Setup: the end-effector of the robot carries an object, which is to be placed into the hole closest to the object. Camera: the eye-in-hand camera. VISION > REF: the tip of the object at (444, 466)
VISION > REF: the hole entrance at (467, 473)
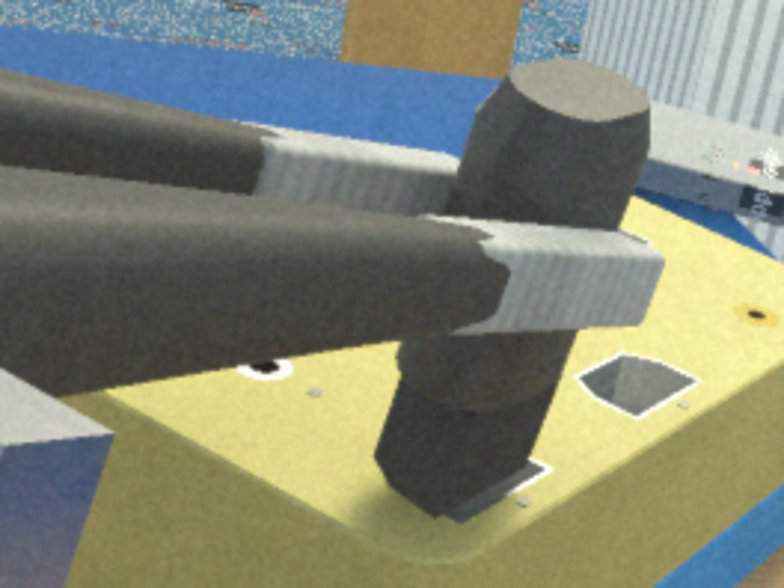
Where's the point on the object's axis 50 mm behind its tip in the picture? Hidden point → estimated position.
(560, 147)
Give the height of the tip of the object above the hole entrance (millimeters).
3 mm
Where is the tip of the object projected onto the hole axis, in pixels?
(471, 452)
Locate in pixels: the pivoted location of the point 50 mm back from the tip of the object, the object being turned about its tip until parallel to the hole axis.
(512, 120)
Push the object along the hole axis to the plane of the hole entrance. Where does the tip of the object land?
(440, 487)
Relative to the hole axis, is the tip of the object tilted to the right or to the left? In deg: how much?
left, 7 degrees
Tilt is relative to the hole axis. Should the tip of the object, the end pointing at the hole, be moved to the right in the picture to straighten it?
Yes
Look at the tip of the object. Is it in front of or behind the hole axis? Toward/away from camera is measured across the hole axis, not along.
in front
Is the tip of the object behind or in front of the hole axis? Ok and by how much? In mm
in front, 5 mm
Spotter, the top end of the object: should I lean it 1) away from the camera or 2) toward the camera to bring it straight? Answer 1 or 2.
1
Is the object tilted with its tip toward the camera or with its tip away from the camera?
It's tilted 5° with its tip away from the camera.
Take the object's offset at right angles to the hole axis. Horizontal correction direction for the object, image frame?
right
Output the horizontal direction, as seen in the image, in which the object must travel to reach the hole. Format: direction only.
right
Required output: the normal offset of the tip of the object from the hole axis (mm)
6 mm
